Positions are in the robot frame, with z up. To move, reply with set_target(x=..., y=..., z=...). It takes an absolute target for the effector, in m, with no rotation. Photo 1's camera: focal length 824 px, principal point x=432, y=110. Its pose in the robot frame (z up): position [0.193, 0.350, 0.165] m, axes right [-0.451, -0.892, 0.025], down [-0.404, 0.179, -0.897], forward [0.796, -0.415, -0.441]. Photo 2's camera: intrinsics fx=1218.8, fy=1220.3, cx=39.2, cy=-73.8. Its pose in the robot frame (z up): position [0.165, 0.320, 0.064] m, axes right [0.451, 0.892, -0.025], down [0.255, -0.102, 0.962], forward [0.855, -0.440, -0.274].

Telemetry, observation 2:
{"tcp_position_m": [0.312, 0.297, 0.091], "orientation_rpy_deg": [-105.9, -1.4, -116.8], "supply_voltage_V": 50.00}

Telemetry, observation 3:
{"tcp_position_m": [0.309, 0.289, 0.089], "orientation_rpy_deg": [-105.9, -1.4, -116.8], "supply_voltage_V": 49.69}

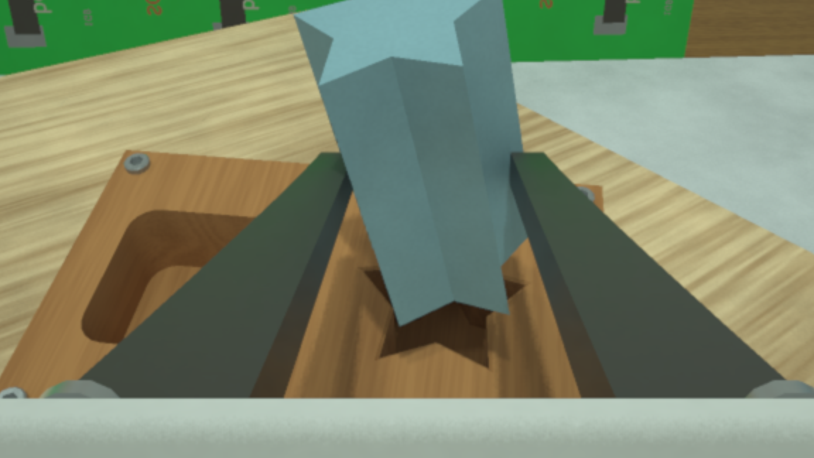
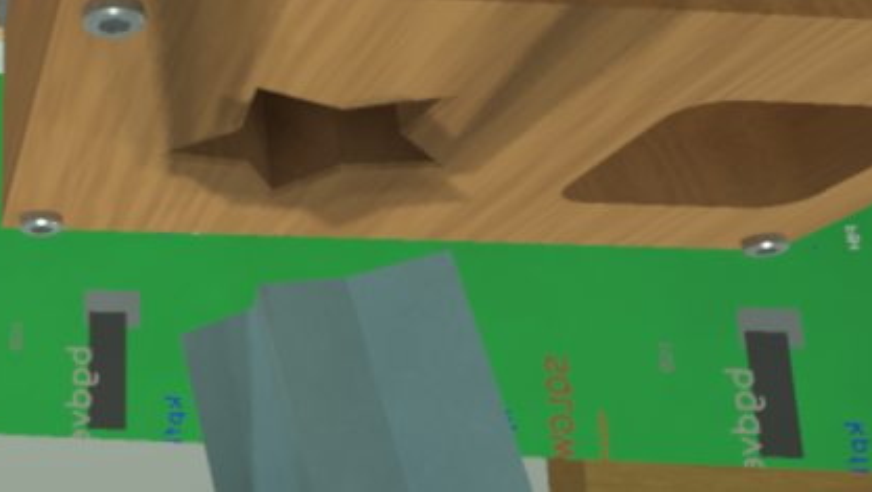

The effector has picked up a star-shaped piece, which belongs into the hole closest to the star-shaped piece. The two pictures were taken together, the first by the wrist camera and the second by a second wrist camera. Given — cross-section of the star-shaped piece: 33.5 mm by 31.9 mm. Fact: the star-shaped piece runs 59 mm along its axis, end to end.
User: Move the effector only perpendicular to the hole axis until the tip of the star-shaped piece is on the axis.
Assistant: set_target(x=0.315, y=0.288, z=0.091)
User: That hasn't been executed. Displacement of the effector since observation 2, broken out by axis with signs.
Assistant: [-0.003, -0.008, -0.002]
